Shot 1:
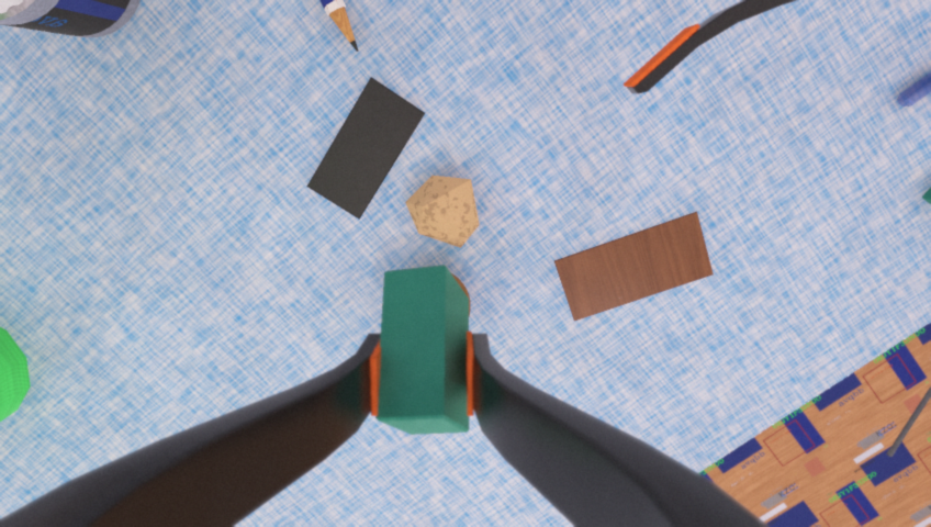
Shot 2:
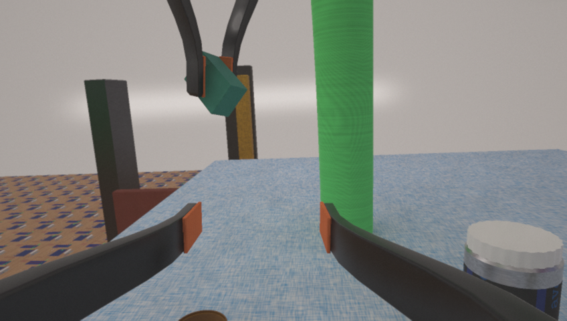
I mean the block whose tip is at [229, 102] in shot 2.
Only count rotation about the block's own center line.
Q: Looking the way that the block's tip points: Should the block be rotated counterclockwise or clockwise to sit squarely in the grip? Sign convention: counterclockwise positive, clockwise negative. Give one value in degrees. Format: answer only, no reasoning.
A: -14.6
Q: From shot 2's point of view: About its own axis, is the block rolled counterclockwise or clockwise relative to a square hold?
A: Clockwise
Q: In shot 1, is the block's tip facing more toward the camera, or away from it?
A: Away
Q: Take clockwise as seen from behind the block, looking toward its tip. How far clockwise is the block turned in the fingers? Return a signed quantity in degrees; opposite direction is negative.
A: -14.6
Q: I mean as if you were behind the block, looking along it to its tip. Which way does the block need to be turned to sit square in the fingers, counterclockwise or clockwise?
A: Clockwise
